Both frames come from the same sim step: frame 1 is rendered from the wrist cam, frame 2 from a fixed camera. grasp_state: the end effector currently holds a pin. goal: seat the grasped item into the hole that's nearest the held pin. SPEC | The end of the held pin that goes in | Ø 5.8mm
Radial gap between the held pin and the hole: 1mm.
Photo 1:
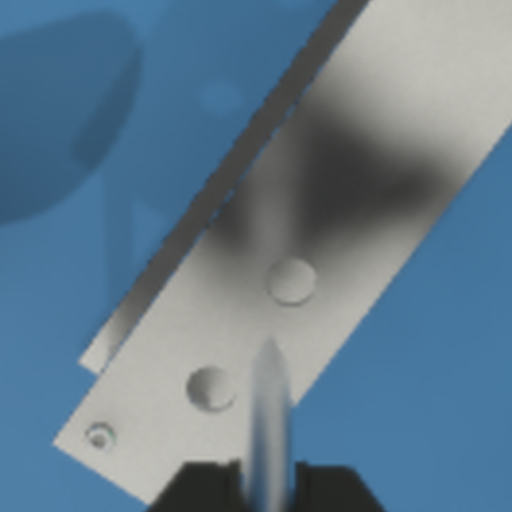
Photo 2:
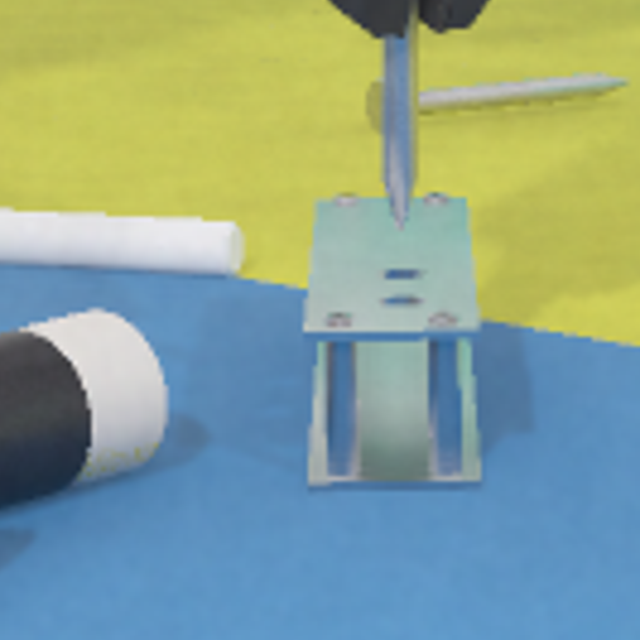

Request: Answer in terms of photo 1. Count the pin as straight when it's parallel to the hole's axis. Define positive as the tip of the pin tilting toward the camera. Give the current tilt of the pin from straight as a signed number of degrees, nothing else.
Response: 2
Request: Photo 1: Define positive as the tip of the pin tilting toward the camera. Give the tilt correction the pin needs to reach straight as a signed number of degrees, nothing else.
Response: -2
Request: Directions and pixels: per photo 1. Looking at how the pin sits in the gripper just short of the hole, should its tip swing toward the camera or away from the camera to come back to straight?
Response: Its tip should swing 2° away from the camera.
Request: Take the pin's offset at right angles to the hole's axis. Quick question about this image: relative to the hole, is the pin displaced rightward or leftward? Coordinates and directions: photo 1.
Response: It's displaced leftward.
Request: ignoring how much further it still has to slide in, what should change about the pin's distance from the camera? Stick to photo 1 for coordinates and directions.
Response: make it closer
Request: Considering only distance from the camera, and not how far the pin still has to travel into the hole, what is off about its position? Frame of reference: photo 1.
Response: It is too far from the camera
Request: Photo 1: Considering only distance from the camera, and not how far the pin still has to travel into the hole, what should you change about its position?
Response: Move it closer to the camera
